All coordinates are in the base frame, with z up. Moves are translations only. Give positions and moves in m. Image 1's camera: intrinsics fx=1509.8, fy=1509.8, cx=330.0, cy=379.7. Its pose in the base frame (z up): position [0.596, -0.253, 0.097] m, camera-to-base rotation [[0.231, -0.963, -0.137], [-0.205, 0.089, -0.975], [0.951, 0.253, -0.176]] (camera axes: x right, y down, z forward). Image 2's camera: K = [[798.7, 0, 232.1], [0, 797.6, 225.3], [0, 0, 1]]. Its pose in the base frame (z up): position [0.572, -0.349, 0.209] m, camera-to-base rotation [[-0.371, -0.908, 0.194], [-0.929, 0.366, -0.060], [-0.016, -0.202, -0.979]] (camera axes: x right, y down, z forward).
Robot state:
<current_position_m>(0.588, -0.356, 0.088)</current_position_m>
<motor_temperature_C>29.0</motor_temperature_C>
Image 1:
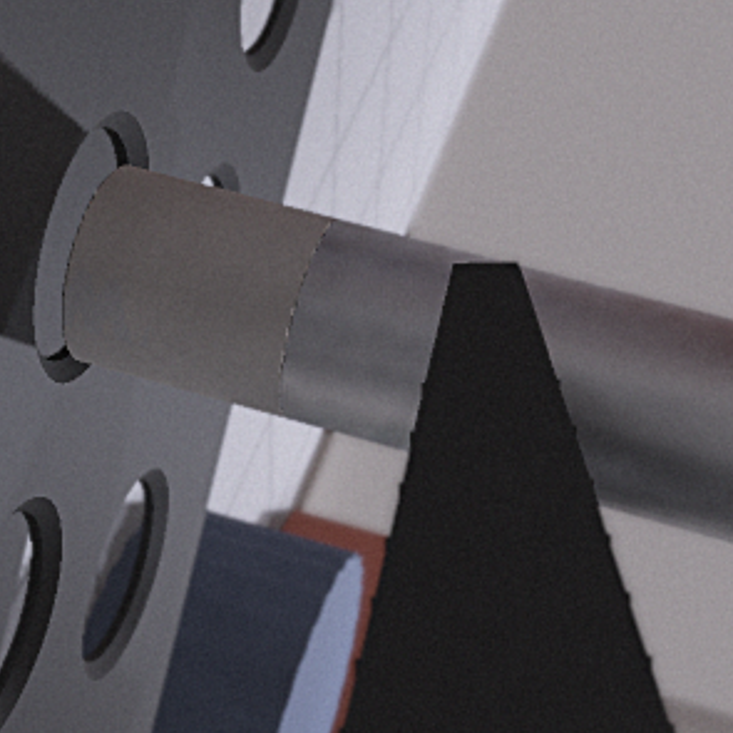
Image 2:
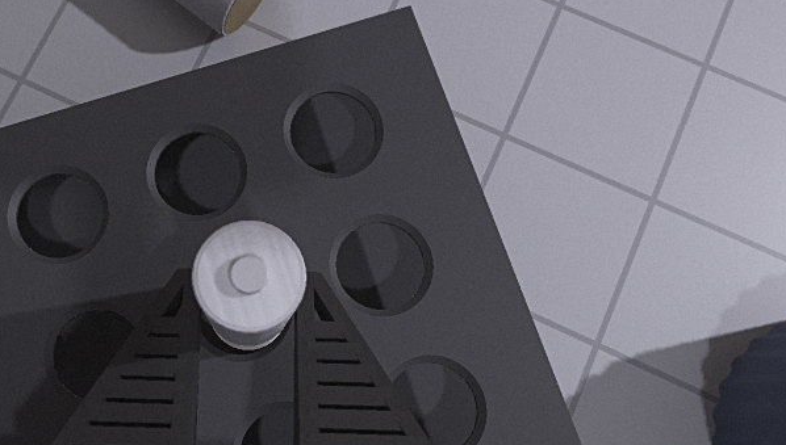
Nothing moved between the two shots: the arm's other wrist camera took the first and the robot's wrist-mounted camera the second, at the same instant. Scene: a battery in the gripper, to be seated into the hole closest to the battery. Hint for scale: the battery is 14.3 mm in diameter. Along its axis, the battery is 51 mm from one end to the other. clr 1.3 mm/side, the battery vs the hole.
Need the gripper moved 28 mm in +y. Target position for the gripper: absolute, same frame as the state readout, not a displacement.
(0.588, -0.328, 0.088)
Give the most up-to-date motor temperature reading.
29.0 C
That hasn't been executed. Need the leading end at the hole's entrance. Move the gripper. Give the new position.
(0.589, -0.355, 0.088)
